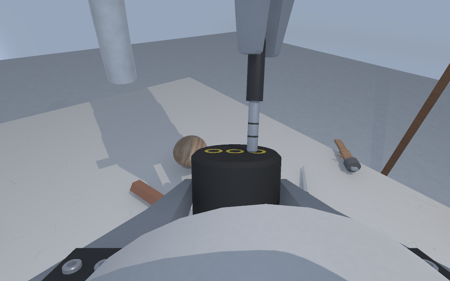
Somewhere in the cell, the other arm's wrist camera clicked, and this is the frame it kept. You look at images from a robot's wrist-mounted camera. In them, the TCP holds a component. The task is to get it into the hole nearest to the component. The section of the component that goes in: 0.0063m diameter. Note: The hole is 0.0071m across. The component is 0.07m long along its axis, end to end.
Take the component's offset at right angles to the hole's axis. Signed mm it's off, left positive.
2.8 mm
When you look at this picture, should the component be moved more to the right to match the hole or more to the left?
right
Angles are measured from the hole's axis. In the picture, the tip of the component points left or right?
left
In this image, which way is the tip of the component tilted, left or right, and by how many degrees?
Left, 2 degrees
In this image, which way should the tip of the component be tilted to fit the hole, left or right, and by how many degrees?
Right, 2 degrees
